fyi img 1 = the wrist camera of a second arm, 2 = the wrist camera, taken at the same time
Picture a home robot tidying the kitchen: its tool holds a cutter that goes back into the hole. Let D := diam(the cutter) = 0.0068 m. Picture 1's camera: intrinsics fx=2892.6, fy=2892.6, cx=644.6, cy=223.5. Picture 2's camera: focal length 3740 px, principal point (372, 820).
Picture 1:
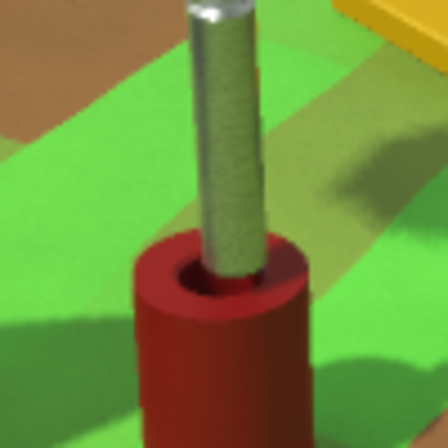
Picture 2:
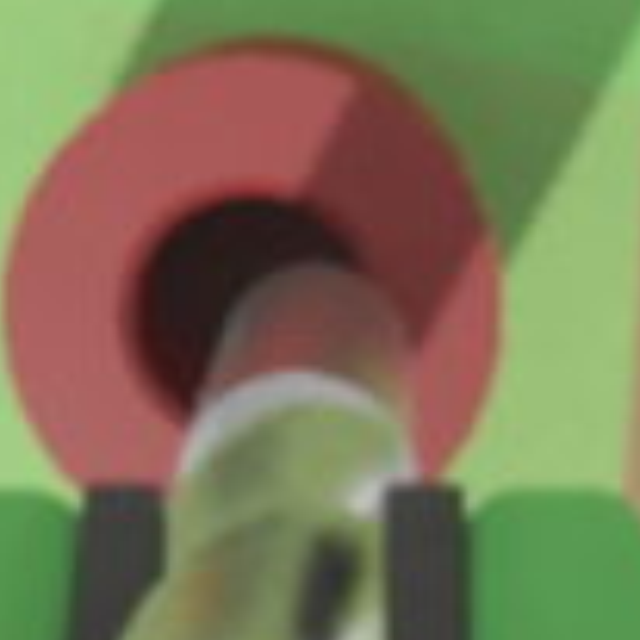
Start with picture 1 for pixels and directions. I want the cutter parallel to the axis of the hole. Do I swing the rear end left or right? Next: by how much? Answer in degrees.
0 degrees
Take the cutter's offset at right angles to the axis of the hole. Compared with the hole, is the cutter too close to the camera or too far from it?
Too close
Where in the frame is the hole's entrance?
(220, 271)
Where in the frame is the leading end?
(235, 264)
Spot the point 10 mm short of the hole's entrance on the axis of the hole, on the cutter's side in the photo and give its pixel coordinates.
(216, 190)
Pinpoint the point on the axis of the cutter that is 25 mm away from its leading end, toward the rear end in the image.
(223, 54)
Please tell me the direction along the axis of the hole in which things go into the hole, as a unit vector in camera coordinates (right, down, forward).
[-0.03, 0.85, 0.52]
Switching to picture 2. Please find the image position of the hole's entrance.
(251, 314)
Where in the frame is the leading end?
(315, 356)
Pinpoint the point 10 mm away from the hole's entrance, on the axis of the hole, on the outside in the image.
(242, 345)
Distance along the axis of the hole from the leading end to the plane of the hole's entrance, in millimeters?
2 mm
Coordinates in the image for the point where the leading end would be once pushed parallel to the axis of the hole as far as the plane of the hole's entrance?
(316, 349)
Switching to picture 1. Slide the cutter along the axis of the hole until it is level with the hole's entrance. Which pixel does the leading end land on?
(236, 282)
